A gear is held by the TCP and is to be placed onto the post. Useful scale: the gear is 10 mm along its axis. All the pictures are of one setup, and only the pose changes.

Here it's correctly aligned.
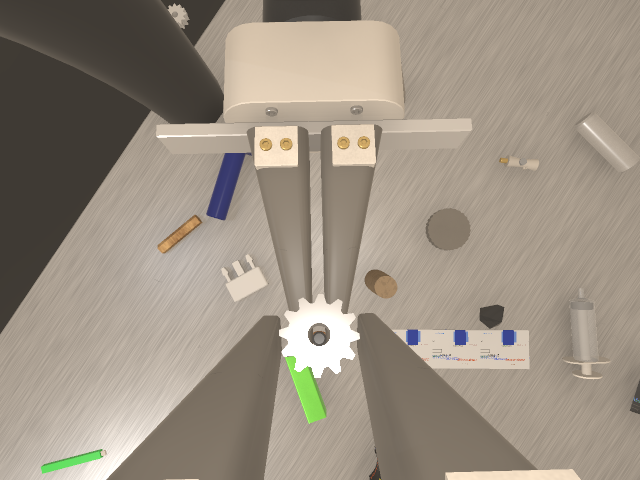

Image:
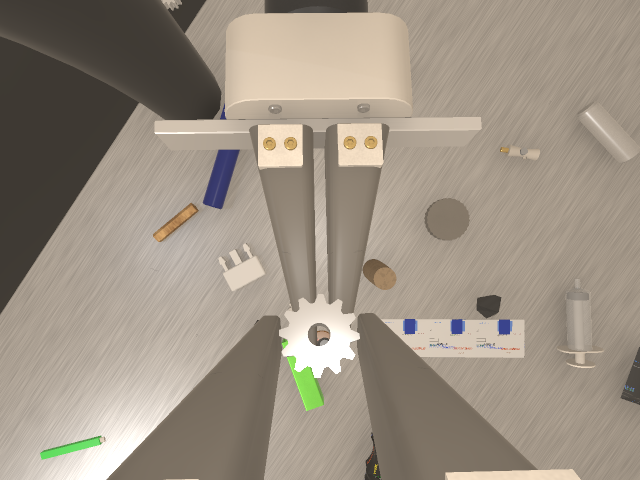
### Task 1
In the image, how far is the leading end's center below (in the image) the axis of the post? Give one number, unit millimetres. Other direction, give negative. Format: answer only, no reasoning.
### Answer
-2.7
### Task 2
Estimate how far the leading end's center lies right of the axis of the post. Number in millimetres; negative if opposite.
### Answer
-2.2
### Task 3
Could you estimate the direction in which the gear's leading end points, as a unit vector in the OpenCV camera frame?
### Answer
[0.00, 0.30, 0.95]
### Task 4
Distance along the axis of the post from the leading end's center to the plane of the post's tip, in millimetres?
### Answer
Can't tell exactly when looking along the axis: roughly 2 to 17 mm. A side view would settle it.

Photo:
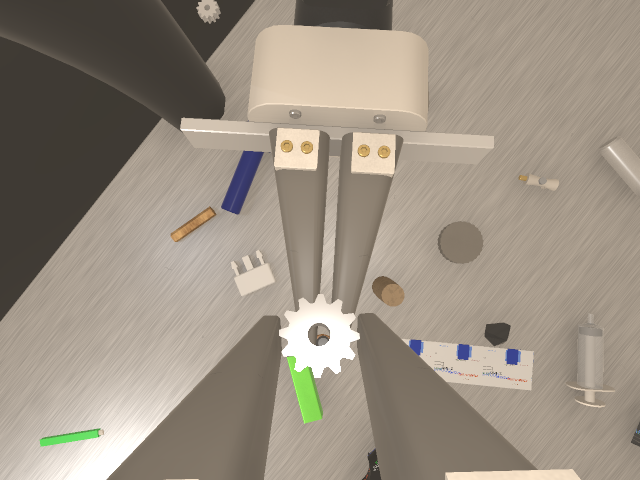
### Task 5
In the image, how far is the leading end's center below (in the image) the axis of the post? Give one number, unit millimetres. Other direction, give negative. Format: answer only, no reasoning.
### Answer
-1.4
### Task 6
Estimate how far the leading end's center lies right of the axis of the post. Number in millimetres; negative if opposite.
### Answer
-1.4
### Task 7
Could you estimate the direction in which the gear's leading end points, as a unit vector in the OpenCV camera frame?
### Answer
[0.00, 0.30, 0.95]
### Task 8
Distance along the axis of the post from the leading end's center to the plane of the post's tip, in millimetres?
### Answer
Can't tell exactly when looking along the axis: roughly 5 to 20 mm. A side view would settle it.

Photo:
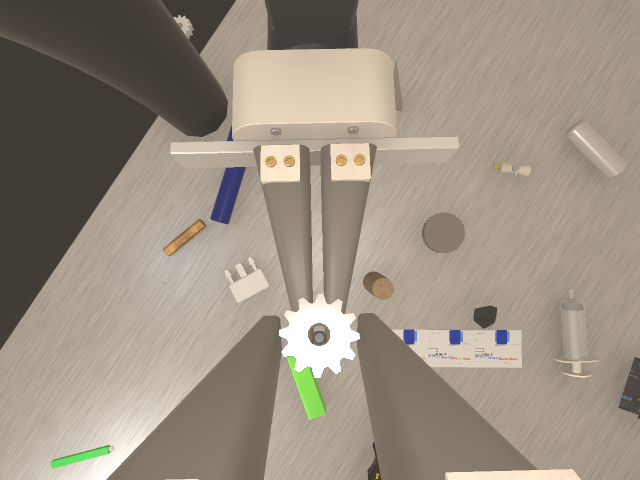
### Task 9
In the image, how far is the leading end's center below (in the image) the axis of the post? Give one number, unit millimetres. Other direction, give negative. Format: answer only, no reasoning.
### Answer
1.2
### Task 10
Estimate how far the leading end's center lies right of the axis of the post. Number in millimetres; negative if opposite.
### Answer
0.0
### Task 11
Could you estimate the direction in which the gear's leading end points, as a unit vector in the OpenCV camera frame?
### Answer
[0.00, 0.30, 0.95]
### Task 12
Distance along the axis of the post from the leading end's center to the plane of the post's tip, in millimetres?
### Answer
Can't tell exactly when looking along the axis: roughly 18 to 35 mm. A side view would settle it.

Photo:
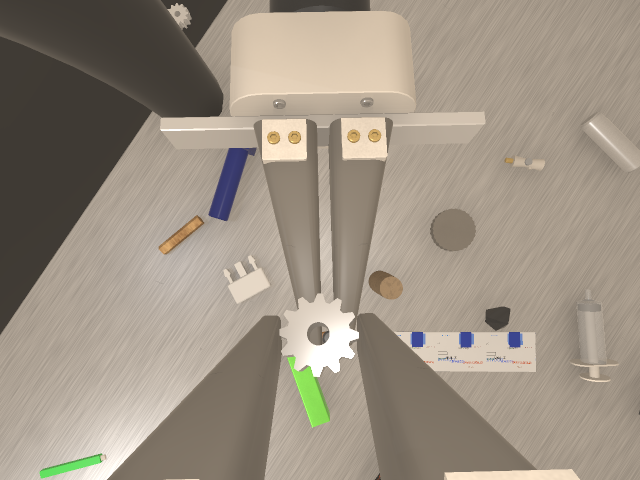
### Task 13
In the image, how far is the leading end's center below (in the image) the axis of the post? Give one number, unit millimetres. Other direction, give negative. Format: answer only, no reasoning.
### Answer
0.0
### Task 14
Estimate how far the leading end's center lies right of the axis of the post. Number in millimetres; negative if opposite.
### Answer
-3.2
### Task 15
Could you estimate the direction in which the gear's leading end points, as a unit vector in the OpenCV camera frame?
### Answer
[0.06, 0.33, 0.94]
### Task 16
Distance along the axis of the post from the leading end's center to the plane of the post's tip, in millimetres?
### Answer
Can't tell exactly when looking along the axis: roughly 0 to 13 mm. A side view would settle it.

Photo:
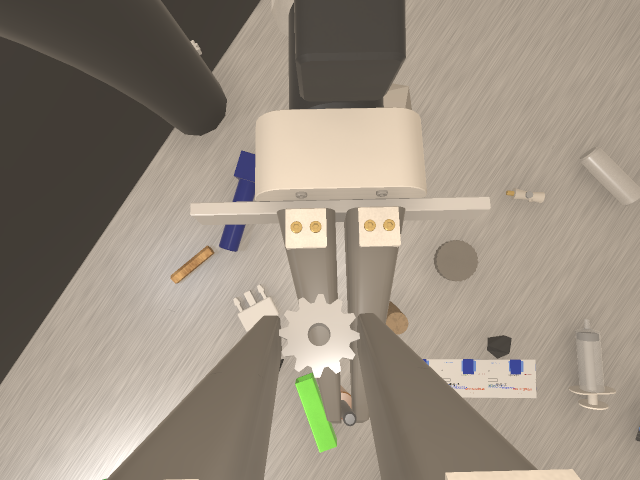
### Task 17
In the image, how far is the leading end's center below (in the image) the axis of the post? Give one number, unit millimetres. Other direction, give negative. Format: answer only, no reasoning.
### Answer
-28.1
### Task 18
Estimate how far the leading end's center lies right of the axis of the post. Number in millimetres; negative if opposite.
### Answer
-11.5
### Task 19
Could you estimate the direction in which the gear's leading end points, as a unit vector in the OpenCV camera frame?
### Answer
[0.00, 0.30, 0.95]
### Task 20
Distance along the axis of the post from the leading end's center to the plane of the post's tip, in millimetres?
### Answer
Can't tell exactly when looking along the axis: roughly 20 to 37 mm. A side view would settle it.

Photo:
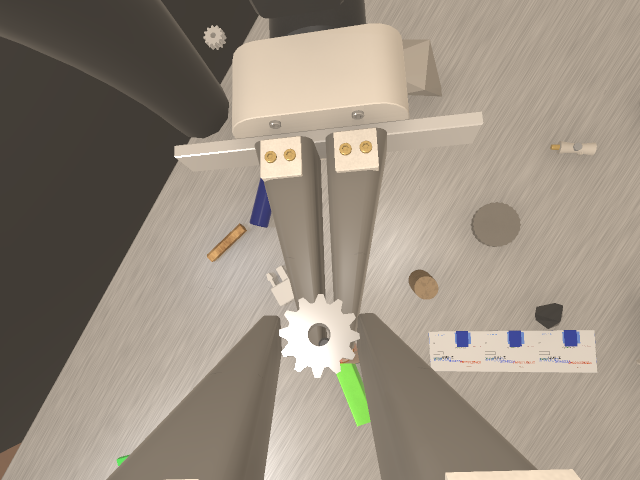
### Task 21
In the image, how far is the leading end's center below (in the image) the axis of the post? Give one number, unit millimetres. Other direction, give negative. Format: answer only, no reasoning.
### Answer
-2.0
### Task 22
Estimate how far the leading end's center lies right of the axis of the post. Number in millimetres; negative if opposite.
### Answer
0.2
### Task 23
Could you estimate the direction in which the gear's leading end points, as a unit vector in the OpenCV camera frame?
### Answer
[0.00, 0.30, 0.95]
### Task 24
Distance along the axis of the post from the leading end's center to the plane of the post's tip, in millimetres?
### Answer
Can't tell exactly when looking along the axis: roughly 6 to 21 mm. A side view would settle it.

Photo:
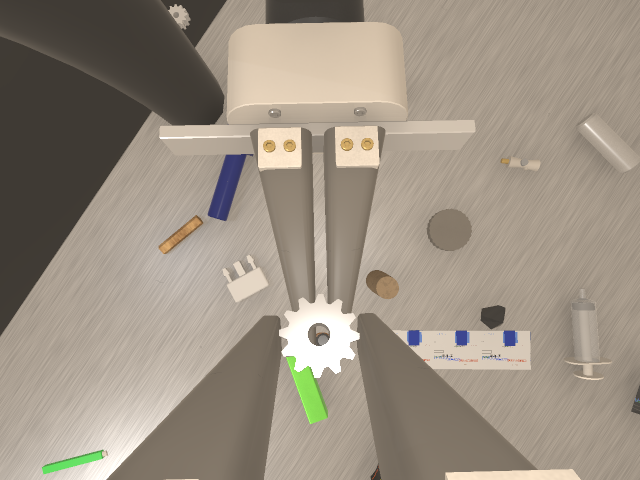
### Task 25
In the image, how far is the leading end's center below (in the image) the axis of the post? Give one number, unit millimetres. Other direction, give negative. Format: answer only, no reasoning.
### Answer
-0.6
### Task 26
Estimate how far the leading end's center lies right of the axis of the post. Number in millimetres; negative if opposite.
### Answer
-1.4
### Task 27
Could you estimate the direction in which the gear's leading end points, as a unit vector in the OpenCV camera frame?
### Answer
[0.00, 0.30, 0.95]
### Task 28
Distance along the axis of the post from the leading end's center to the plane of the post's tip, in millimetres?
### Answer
Can't tell exactly when looking along the axis: roughly 3 to 19 mm. A side view would settle it.
